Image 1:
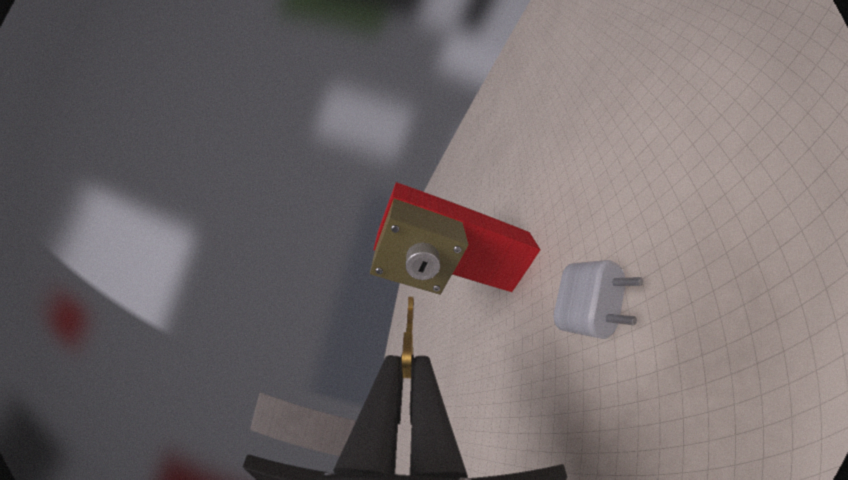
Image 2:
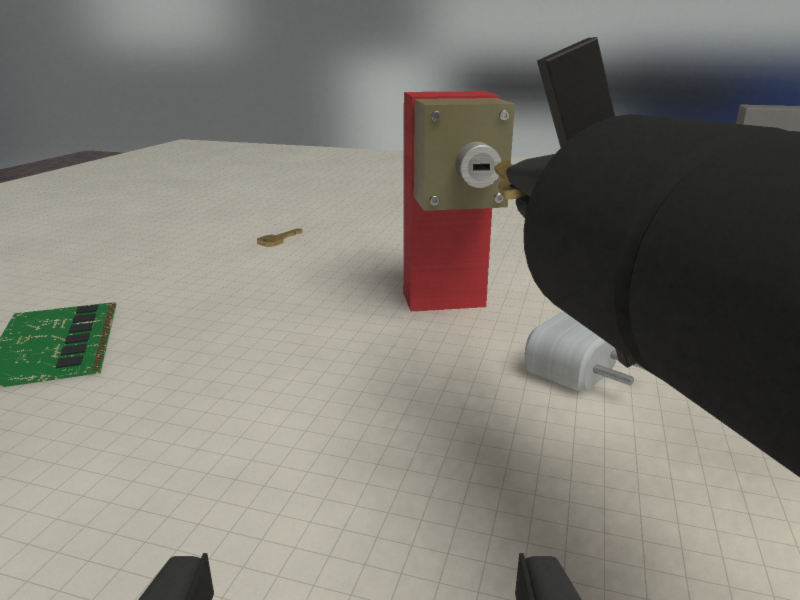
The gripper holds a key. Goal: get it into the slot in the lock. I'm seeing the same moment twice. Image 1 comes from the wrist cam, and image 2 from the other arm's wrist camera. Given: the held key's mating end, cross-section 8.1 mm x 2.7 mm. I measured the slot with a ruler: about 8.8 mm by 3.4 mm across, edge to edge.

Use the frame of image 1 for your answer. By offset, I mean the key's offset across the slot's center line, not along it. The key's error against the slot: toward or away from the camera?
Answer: Toward

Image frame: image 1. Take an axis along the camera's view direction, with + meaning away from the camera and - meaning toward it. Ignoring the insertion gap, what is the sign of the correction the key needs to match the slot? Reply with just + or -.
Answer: +

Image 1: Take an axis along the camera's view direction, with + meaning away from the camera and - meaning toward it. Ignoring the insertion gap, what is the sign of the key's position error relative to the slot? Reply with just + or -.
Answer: -

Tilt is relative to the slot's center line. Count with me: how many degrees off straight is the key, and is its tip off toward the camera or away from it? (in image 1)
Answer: 3 degrees, toward the camera.

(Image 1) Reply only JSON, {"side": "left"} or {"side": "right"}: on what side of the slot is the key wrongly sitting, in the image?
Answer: {"side": "left"}

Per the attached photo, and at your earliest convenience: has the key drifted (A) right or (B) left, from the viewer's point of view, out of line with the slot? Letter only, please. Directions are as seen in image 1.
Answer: B

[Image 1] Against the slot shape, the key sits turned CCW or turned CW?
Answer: CCW

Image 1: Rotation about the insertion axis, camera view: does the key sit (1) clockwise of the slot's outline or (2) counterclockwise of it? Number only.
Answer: 2

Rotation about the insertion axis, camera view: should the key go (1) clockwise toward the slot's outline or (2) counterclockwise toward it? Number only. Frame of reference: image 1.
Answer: 1
